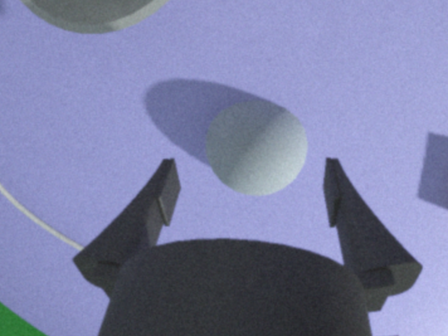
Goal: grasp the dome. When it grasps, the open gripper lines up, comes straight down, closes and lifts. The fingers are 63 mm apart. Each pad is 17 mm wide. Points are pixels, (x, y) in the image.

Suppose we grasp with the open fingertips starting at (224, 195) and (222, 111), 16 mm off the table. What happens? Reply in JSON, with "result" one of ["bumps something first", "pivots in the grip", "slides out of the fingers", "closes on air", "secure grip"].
{"result": "slides out of the fingers"}
